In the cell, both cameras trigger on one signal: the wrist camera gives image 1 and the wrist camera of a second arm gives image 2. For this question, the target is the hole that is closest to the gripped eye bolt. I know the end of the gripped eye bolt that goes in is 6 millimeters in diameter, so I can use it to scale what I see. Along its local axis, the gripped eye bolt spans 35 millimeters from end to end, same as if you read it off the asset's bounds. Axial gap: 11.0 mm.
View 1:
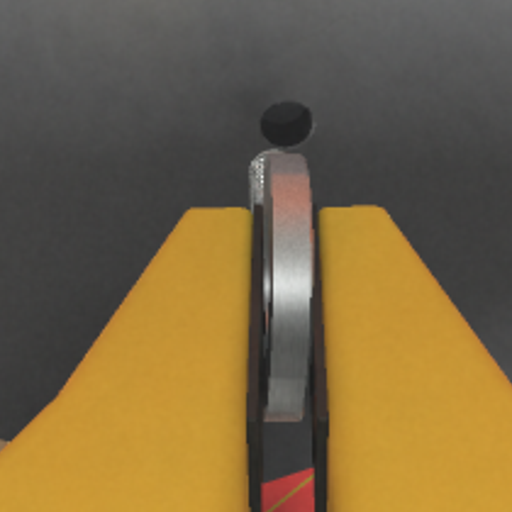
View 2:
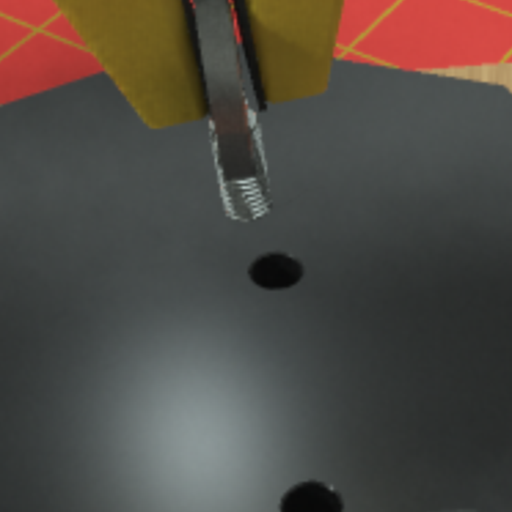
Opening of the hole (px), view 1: (287, 125)
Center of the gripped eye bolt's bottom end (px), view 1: (273, 169)
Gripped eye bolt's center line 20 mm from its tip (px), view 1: (281, 273)
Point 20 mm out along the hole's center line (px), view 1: (306, 214)
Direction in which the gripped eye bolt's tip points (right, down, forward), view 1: [-0.05, -0.53, 0.85]
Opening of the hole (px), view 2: (276, 270)
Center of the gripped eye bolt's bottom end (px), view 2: (248, 206)
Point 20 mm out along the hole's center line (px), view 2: (266, 148)
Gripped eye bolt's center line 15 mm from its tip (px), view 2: (231, 107)
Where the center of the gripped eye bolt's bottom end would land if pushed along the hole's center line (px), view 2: (254, 270)
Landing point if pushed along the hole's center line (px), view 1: (265, 123)

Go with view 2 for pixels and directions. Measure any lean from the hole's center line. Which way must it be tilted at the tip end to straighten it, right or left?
left

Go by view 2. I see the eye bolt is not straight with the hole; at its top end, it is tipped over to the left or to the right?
It is tipped to the left.

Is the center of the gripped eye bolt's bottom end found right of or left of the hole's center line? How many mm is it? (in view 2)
2.8 mm left

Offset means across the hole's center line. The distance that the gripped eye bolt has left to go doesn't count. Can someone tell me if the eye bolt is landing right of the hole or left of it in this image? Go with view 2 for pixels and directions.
It's landing left of it.
